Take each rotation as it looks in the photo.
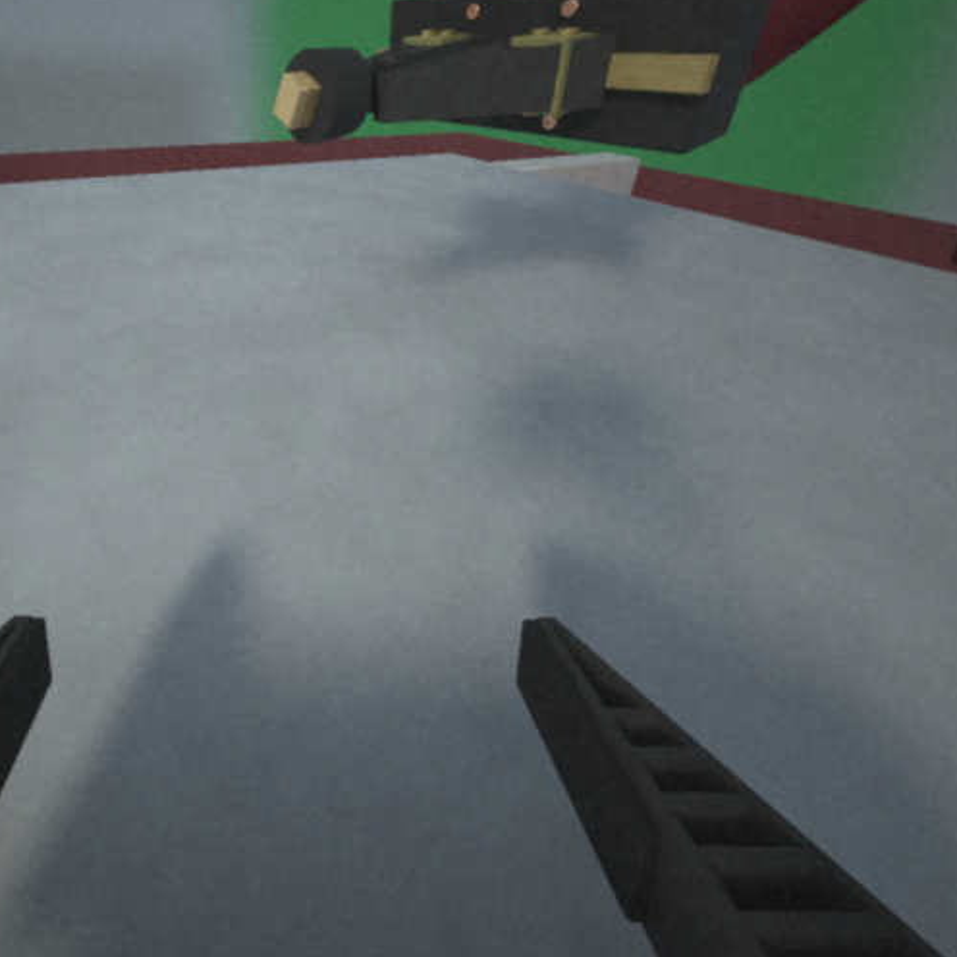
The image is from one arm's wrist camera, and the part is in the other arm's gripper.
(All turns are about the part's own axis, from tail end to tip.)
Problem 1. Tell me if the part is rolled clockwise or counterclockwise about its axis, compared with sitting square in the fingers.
clockwise
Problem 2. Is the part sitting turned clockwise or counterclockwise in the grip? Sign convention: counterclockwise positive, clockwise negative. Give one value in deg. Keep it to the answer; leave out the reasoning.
-28.1
